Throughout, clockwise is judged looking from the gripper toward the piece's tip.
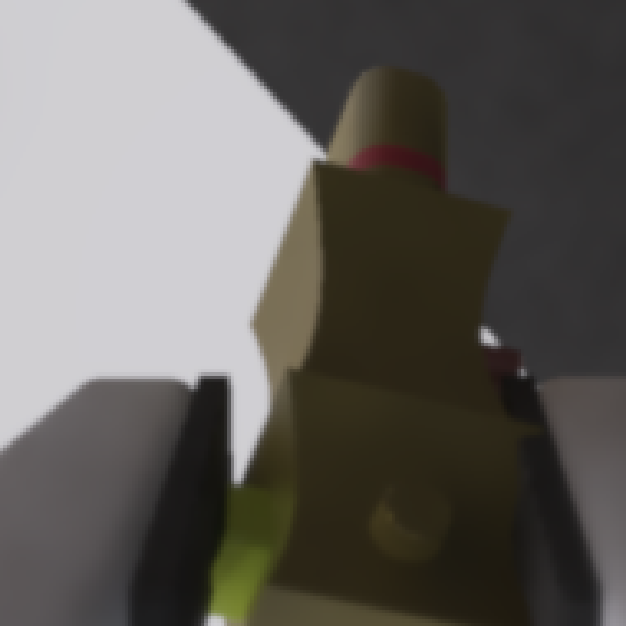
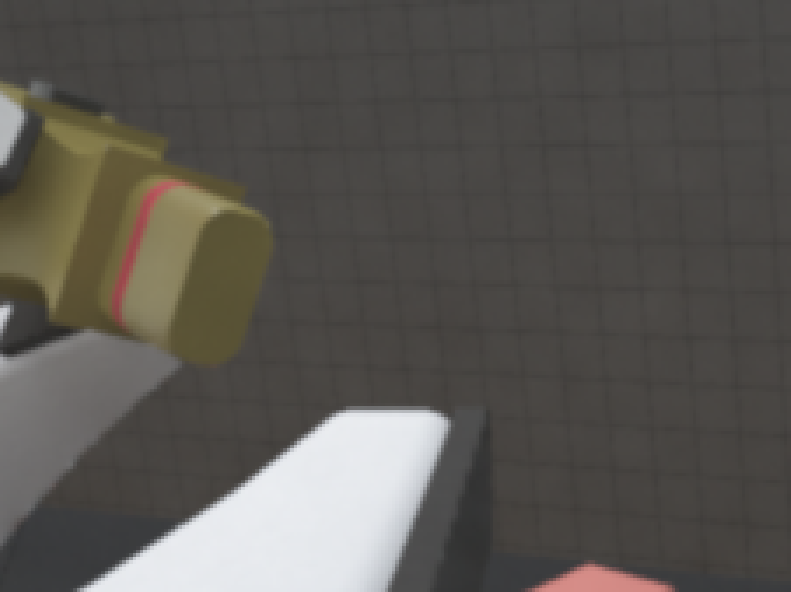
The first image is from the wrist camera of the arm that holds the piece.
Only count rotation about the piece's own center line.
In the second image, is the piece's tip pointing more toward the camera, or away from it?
Toward
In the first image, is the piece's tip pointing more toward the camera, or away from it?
Away
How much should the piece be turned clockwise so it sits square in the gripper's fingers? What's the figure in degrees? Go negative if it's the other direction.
-17
